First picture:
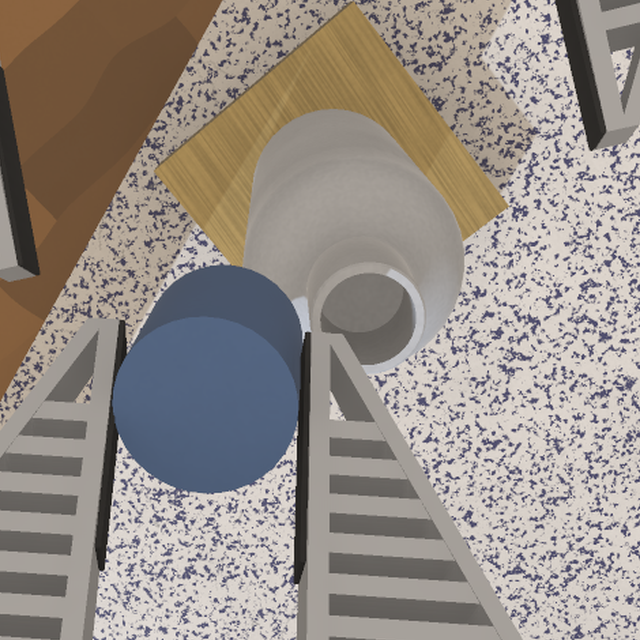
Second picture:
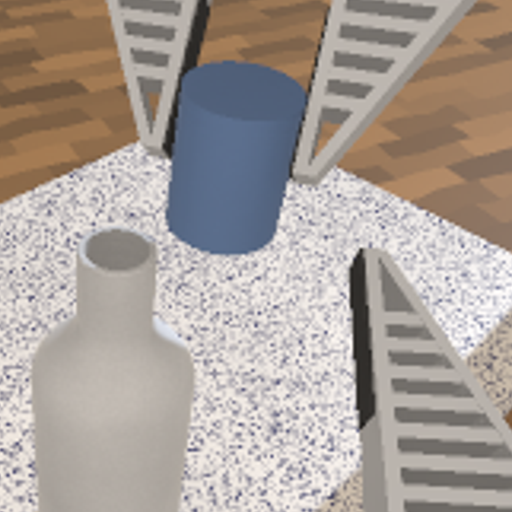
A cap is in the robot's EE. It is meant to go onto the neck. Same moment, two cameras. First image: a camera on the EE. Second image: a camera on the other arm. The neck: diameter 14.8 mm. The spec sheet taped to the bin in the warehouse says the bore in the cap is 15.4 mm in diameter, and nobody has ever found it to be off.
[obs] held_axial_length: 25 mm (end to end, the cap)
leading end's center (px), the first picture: x=224, y=341
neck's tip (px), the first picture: x=368, y=319
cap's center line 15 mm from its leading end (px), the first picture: x=213, y=378
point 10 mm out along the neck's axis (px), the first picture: x=374, y=341
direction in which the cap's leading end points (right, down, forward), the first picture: [0.11, -0.31, 0.94]
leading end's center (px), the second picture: x=220, y=222
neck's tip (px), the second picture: x=117, y=249
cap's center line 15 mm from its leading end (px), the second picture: x=234, y=145
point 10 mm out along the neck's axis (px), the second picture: x=118, y=203
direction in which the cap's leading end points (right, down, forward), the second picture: [-0.07, 0.76, 0.65]
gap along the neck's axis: 10.1 mm
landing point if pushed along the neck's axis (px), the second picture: x=214, y=268
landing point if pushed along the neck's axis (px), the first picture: x=227, y=319
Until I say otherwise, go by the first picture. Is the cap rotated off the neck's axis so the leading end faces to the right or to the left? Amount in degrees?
right, 2 degrees
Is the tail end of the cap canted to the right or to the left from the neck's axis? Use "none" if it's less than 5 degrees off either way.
none
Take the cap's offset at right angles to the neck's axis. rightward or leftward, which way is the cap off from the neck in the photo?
leftward
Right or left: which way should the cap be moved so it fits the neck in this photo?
right
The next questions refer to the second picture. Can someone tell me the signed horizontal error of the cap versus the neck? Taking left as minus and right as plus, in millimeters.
+17.5 mm
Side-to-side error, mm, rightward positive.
17.5 mm
